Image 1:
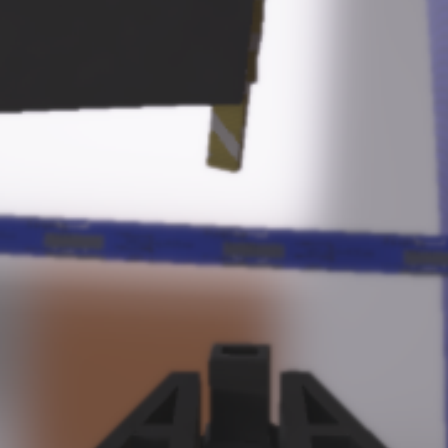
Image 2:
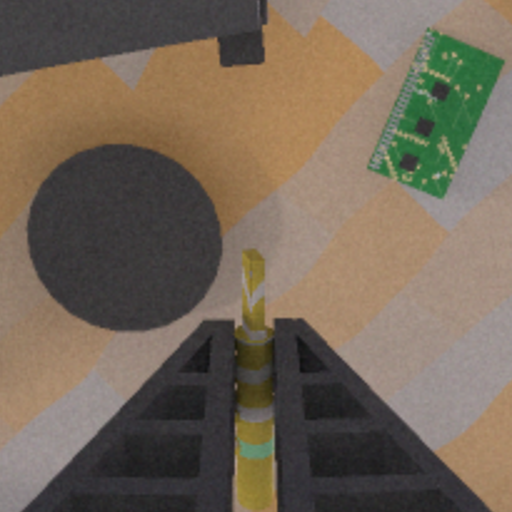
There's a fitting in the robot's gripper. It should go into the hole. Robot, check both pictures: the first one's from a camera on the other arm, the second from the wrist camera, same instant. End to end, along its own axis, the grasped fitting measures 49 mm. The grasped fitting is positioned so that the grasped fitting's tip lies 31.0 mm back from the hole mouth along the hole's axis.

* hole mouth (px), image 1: x=240, y=350
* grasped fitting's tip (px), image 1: x=223, y=168
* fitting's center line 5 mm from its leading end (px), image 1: x=226, y=137
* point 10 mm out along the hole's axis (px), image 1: x=240, y=293
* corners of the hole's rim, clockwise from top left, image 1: x=222, y=346, x=259, y=347, x=258, y=355, x=220, y=354
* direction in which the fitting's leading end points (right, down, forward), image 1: [-0.10, 0.93, 0.36]
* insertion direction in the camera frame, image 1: [0.01, 0.96, 0.28]
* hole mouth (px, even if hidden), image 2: x=243, y=63
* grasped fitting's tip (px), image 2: x=253, y=255
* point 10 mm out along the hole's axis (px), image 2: x=248, y=125
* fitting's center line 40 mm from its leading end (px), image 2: x=254, y=460
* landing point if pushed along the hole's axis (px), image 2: x=235, y=65
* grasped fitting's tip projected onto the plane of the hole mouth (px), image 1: x=225, y=353
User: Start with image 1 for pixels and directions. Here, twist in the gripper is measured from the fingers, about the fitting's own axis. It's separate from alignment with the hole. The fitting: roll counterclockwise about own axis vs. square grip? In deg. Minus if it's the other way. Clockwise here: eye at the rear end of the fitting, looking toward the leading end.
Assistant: -17
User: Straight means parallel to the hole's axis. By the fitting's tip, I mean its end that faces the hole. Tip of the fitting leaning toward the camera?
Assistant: No
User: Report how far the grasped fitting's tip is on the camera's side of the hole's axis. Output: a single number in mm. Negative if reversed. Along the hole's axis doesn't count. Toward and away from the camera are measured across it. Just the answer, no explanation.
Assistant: 0.9
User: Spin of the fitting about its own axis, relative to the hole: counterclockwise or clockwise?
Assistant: clockwise
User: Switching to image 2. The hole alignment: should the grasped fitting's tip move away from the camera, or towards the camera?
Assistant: away
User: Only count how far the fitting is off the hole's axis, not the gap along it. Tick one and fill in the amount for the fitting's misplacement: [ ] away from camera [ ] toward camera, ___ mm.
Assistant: Toward camera, 2.3 mm
